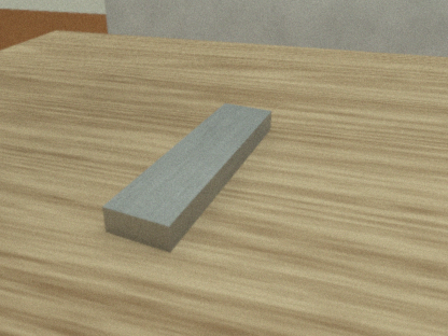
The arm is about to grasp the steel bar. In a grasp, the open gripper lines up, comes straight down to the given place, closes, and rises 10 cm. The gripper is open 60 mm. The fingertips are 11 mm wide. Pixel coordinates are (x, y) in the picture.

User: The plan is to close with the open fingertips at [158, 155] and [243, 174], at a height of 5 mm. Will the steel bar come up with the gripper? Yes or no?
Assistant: Yes
